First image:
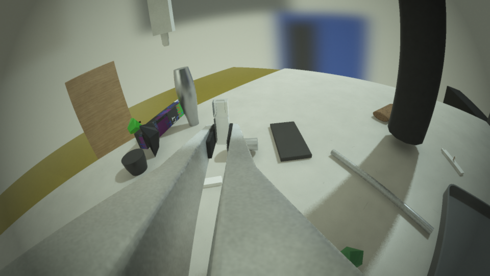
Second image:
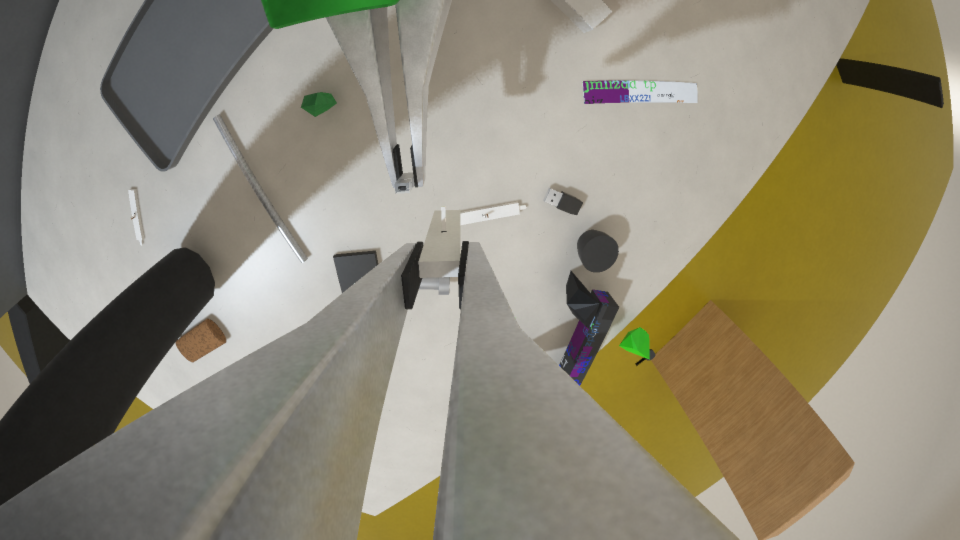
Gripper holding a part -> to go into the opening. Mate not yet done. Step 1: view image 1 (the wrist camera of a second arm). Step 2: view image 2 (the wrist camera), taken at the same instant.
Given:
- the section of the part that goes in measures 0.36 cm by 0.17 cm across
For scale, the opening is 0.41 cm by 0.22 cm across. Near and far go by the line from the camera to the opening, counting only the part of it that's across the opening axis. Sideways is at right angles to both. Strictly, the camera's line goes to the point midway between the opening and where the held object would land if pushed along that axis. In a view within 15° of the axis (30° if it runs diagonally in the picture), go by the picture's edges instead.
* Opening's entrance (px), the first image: (220, 100)
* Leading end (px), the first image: (166, 46)
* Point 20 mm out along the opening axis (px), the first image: (217, 58)
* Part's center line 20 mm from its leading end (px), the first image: (159, 5)
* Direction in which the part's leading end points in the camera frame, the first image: [0.06, 0.79, 0.61]
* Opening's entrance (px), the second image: (402, 188)
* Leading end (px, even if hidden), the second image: (448, 211)
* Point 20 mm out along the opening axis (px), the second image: (392, 200)
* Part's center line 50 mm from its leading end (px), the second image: (442, 253)
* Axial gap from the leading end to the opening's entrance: 27.9 mm
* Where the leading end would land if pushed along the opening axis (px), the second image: (452, 192)
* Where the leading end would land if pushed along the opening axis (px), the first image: (174, 100)
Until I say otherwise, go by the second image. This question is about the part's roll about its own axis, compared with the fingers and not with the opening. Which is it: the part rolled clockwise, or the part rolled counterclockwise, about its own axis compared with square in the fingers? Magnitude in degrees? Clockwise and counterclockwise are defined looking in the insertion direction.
Unclear from this view: probably between 10° clockwise and 22° counterclockwise. I'd look again from closer, or from another side.
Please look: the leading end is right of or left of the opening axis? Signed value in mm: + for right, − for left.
22.6
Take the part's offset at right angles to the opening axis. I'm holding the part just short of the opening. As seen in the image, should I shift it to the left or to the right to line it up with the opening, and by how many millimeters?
To the left, 22.6 mm
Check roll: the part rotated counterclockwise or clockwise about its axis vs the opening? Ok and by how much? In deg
Can't tell exactly from this view: somewhere between 22° clockwise and 11° counterclockwise. A closer look or another angle would help.
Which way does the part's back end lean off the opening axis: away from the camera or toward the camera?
Toward
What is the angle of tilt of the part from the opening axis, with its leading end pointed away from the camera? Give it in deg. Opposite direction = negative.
6
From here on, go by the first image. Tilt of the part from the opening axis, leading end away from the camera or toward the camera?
Away
